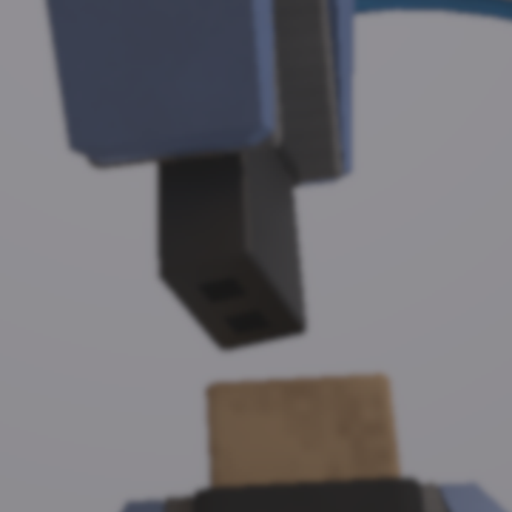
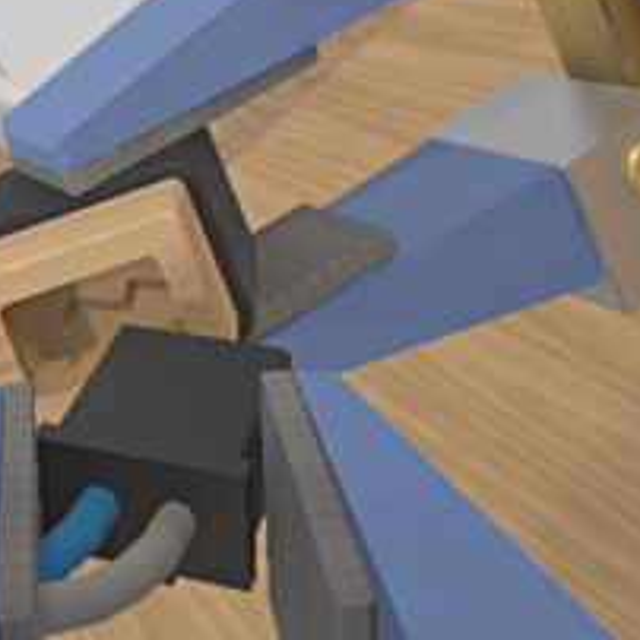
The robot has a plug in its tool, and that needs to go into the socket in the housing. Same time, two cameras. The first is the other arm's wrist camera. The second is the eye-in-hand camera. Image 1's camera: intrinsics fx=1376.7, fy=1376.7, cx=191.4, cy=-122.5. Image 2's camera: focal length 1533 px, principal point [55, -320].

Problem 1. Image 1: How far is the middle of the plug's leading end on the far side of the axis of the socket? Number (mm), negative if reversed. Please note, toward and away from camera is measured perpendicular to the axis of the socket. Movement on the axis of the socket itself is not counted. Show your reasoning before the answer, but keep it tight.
Image 1: leading end at [234, 306], socket at [293, 401]
Image 2: leading end at [206, 381], socket at [93, 327]
Let g be the gap along the axis, d the offset away from image 1's camera, and s the offset to the right in image 1
s ≈ -4.4 mm
In image 1 it looks 7.8 mm out along the axis: 0.98 g - 0.18 d = 7.8
In image 2 it looks 10.2 mm across the axis (right is positive): -0.83 d - 0.56 s = 10.2
Solving: g = 6.2 mm, d = -9.3 mm
Answer: -9.3
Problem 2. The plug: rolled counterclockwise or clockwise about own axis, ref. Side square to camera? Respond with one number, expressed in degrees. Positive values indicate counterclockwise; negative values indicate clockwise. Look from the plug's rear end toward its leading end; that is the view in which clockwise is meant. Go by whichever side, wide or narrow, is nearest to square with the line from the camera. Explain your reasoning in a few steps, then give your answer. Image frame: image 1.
Across its leading end, its midline runs from [188, 317] to [282, 295]
Square to the camera, that would run from [185, 309] to [285, 304]
So it's rolled about 19° clockwise
Answer: -19
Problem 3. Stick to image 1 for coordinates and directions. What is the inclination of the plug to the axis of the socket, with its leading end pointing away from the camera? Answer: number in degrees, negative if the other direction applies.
-15
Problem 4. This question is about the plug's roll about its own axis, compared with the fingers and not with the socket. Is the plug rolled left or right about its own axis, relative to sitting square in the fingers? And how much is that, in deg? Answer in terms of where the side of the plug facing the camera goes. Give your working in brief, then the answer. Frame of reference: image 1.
Across its leading end, its midline runs from [188, 317] to [282, 295]
Square in the fingers, that would run from [189, 317] to [281, 295]
So it's rolled about 2° right
Answer: 2° right
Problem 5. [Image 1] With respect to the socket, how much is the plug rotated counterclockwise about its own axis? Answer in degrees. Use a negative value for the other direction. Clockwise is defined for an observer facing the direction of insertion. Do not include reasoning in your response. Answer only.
-20
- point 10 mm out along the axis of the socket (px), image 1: [284, 287]
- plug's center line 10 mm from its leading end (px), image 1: [229, 204]
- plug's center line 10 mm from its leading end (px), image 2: [170, 451]
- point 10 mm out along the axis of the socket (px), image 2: [79, 384]
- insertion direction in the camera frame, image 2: [0.14, -0.05, 0.99]
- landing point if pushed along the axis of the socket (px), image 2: [210, 345]
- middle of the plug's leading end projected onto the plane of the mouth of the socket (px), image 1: [239, 383]
